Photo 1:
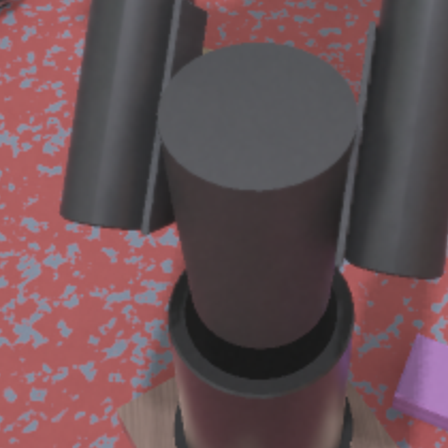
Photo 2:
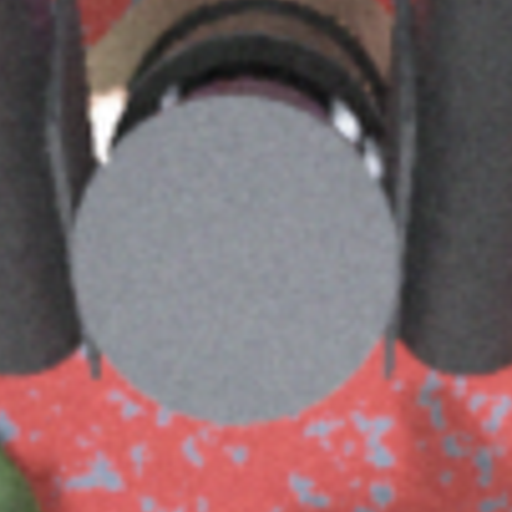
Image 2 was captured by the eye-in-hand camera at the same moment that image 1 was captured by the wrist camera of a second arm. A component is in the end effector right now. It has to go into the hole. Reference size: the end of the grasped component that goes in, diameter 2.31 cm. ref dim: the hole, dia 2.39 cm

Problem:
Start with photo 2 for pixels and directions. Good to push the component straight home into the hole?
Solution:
Yes. It's lined up and straight, so slide it straight in.
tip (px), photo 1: [260, 285]
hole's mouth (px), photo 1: [261, 308]
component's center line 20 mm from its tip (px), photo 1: [259, 205]
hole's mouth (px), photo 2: [249, 187]
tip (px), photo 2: [247, 194]
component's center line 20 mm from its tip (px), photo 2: [242, 227]
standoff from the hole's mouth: 6.3 mm
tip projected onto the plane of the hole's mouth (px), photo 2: [249, 186]
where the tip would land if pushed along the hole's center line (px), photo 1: [261, 307]
